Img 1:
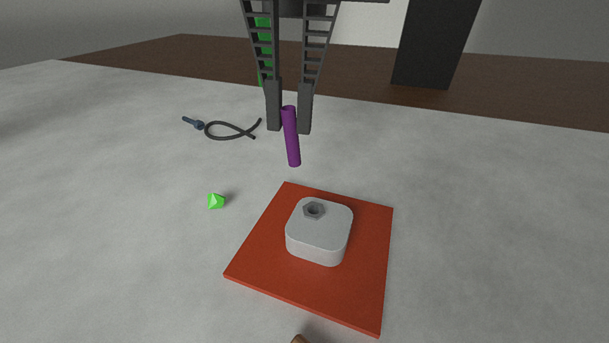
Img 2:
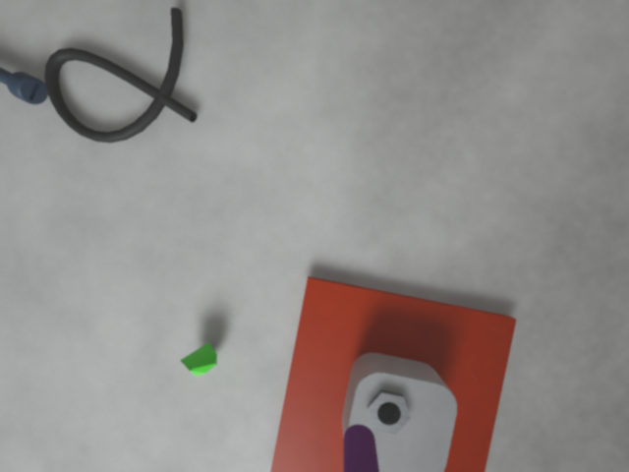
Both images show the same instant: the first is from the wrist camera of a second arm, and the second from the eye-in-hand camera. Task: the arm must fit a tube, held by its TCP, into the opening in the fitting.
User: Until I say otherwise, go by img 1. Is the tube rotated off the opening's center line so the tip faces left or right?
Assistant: right
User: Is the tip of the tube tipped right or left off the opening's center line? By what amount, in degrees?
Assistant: 5° right
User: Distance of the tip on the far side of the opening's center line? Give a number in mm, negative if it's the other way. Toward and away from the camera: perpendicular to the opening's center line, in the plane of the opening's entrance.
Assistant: 17
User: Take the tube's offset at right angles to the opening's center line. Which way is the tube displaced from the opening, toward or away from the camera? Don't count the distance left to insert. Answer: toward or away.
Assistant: away
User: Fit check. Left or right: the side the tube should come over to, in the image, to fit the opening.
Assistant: Right
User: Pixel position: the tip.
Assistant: [294, 163]
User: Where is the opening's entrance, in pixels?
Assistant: [313, 209]
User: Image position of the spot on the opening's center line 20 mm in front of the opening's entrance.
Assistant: [314, 191]
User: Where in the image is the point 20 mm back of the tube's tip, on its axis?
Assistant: [292, 142]
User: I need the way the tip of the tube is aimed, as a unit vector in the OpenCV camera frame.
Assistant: [0.09, 0.76, 0.64]
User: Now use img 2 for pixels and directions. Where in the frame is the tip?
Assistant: [359, 439]
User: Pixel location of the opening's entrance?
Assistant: [389, 413]
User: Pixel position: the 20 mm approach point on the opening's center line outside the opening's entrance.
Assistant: [401, 448]
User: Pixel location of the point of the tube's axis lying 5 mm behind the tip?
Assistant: [360, 451]
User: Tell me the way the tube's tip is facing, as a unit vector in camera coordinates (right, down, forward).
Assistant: [0.12, -0.05, 0.99]
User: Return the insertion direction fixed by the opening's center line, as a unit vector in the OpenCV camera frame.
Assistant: [0.04, -0.01, 1.00]
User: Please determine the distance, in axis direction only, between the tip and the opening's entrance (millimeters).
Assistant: 35
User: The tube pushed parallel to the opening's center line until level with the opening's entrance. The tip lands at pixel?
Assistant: [349, 381]
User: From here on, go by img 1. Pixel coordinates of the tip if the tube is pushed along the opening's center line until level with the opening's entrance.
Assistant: [295, 195]
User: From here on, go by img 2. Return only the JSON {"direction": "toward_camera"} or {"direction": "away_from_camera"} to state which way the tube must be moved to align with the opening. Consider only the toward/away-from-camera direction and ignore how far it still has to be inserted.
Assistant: {"direction": "away_from_camera"}
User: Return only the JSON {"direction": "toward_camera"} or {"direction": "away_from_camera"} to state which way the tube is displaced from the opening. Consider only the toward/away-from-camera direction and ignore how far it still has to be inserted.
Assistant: {"direction": "toward_camera"}
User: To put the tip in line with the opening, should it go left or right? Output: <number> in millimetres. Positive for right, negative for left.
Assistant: 14
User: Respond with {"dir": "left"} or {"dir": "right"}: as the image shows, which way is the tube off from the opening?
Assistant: {"dir": "left"}
